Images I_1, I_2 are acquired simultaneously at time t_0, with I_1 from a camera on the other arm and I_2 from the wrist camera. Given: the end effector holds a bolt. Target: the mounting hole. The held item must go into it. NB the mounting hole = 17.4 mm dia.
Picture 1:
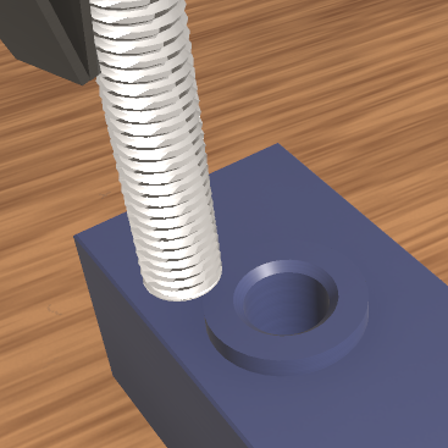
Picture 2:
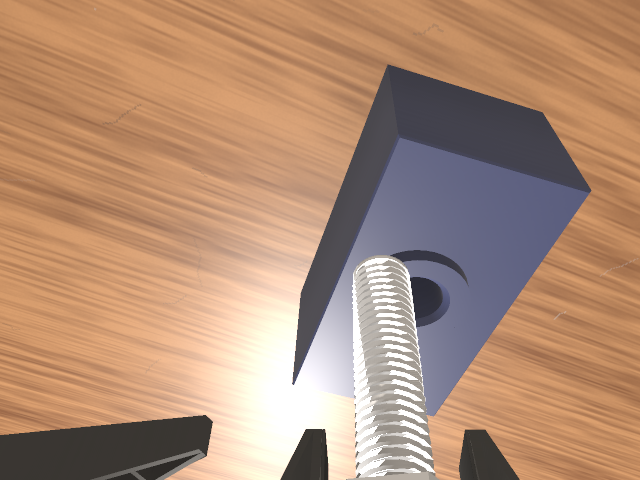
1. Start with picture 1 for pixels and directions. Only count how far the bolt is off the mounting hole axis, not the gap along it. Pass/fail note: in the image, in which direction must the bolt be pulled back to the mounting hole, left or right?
Right

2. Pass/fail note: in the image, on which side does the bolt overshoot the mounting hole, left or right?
Left
